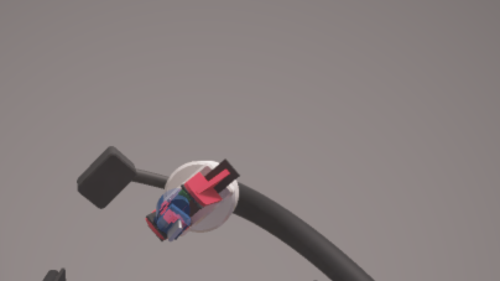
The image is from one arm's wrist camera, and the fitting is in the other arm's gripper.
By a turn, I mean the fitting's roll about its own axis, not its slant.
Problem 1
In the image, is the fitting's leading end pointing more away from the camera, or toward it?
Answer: toward

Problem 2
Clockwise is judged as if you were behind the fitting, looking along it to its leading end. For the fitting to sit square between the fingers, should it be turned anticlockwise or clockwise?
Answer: anticlockwise
